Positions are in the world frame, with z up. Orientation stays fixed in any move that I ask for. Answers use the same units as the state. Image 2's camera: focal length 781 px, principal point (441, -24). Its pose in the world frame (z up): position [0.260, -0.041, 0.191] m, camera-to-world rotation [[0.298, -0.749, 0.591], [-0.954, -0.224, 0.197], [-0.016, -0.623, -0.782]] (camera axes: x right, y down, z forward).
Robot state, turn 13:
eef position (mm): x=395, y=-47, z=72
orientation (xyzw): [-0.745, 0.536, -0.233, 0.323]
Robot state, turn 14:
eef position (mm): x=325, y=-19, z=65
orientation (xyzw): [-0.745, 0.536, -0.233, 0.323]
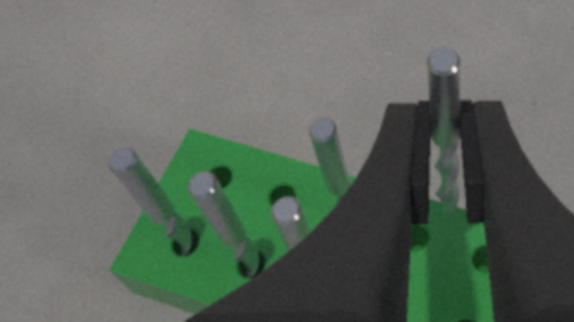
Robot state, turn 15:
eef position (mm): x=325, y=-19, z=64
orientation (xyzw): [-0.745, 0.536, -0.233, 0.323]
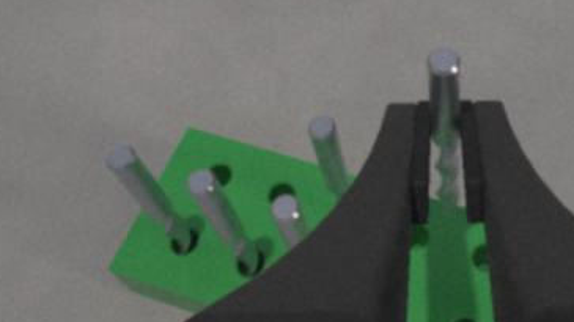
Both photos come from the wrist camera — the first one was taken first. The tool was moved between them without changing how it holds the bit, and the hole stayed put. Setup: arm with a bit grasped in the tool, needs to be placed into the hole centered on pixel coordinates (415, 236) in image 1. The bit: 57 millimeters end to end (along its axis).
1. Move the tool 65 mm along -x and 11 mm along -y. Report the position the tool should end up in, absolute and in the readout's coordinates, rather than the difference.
x=260, y=-30, z=64
